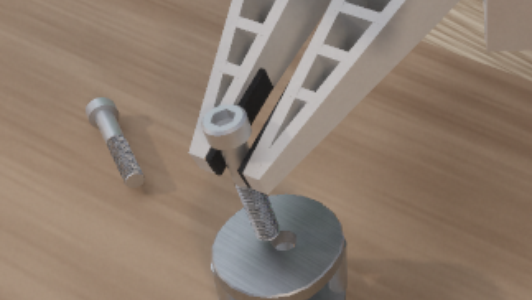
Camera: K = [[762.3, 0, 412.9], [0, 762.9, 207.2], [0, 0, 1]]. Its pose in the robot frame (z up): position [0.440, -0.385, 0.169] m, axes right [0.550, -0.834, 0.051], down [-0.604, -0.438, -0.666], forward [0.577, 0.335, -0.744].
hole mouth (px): [284, 240]
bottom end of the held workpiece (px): [268, 232]
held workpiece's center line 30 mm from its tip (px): [231, 139]
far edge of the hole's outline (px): [282, 230]
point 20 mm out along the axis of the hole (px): [277, 182]
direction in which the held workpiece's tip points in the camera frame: [0.11, 0.66, 0.74]
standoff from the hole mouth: 3 mm
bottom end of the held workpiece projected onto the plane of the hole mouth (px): [269, 239]

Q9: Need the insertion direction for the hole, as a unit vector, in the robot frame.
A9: [0.00, 0.00, -1.00]

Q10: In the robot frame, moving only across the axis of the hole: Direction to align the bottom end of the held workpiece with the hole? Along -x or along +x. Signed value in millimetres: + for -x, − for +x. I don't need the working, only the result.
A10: -2

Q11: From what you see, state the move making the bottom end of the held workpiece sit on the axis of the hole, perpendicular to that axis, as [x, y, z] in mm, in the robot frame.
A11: [1.9, -3.1, 0.0]

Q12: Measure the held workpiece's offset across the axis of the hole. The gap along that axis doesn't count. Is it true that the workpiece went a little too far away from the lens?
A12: Yes

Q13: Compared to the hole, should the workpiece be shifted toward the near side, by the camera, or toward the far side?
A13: Toward the near side, 1 mm.

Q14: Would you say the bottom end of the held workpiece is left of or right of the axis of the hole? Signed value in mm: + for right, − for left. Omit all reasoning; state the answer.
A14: -3

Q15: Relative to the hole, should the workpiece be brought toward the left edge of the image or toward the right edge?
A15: It should be brought toward the right edge.

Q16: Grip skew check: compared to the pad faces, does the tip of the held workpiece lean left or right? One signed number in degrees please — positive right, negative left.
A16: +8

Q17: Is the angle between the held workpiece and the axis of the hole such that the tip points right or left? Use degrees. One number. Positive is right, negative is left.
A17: +9

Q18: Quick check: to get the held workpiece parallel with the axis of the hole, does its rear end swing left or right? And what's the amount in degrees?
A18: right, 9°
